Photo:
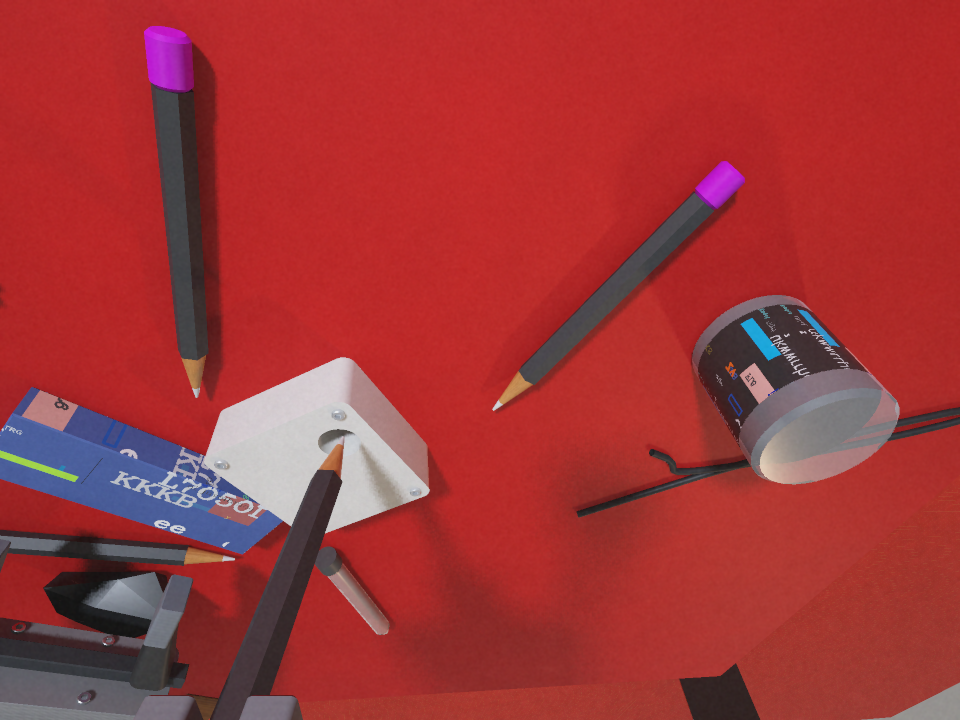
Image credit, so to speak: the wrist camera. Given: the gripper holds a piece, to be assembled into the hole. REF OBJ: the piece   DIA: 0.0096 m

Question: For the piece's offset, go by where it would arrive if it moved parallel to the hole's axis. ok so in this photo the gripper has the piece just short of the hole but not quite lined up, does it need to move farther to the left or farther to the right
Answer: farther to the left
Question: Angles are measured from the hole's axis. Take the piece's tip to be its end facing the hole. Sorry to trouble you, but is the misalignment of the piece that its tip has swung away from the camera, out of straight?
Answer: Yes
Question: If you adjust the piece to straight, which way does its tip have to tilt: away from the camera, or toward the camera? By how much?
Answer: Toward the camera, 12 degrees
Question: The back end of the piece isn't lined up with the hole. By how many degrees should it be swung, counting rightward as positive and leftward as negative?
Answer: +9°
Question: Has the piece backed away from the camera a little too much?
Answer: No
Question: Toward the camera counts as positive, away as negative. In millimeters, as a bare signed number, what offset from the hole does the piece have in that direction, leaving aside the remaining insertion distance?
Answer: 13
